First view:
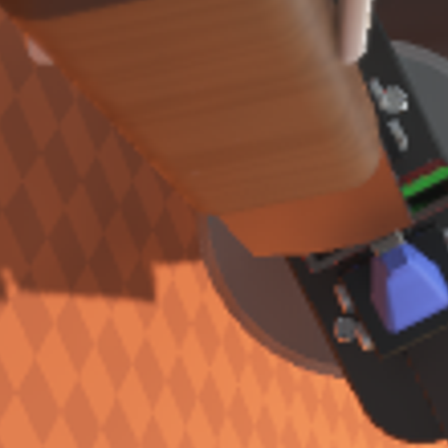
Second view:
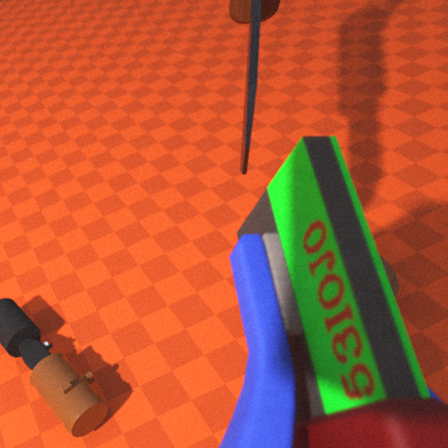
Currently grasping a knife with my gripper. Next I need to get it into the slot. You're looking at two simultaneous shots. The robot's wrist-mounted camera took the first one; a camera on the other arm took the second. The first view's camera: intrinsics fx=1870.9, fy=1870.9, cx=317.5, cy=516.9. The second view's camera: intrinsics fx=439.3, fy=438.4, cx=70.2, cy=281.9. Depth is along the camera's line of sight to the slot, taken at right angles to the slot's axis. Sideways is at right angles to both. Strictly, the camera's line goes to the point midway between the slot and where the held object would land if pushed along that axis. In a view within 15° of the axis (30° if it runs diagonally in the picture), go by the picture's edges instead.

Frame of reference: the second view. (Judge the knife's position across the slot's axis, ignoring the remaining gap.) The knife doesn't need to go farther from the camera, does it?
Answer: No, it doesn't.

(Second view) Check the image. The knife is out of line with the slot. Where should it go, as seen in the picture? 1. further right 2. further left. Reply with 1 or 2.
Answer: 1

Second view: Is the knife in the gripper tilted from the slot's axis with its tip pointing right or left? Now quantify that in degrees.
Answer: 12 degrees left

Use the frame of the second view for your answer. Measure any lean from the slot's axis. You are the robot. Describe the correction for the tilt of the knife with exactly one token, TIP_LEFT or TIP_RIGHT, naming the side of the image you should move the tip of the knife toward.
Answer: TIP_RIGHT

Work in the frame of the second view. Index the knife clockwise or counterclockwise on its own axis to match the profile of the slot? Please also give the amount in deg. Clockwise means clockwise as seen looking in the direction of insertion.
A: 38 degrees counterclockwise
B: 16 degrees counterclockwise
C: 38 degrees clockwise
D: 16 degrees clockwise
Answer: B

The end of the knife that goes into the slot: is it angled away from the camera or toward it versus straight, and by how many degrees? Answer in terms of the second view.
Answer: Toward the camera, 8°

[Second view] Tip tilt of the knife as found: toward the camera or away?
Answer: As found, the tip is tilted 8° toward the camera.
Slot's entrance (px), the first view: (383, 219)
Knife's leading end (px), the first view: (338, 245)
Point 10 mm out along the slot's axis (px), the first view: (384, 220)
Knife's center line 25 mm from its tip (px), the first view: (316, 211)
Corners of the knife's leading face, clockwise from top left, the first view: (313, 248), (363, 238), (364, 243), (314, 253)
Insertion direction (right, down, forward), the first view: [0.01, -0.17, 0.98]
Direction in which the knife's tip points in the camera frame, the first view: [0.13, 0.04, 0.99]
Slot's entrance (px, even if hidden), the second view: (278, 192)
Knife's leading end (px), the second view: (245, 161)
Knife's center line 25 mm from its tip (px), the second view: (251, 74)
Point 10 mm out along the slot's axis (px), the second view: (265, 145)
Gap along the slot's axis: 0.0129 m
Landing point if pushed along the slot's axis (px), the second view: (259, 217)
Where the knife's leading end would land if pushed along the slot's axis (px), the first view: (338, 243)
